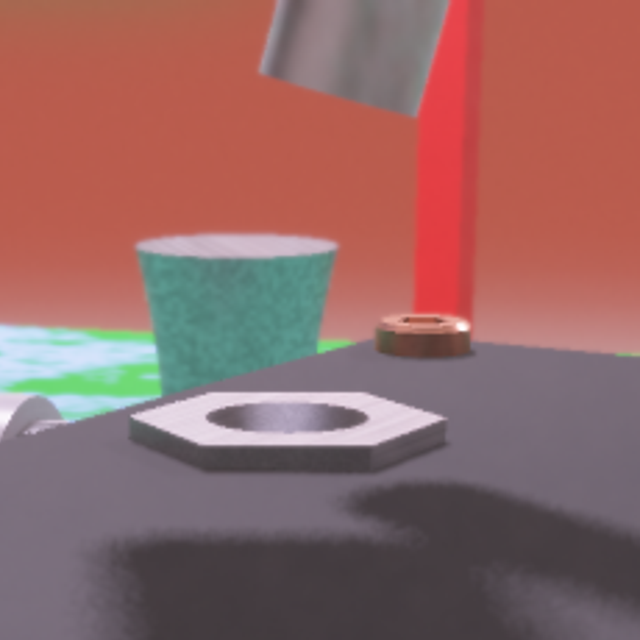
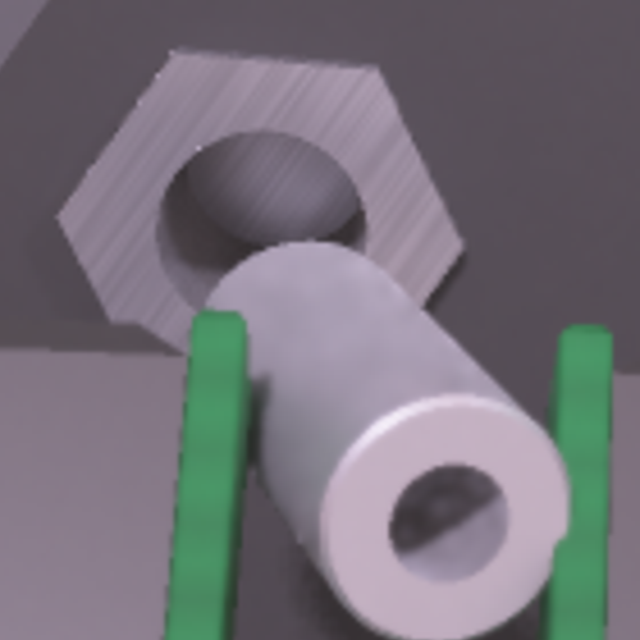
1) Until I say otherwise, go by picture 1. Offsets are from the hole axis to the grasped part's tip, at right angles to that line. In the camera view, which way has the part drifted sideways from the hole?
To the right
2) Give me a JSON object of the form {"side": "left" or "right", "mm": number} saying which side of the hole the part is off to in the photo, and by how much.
{"side": "right", "mm": 2.6}
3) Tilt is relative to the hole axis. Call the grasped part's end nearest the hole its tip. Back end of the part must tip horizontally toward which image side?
Left
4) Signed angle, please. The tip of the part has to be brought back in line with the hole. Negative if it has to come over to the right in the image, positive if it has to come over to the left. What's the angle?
-15°
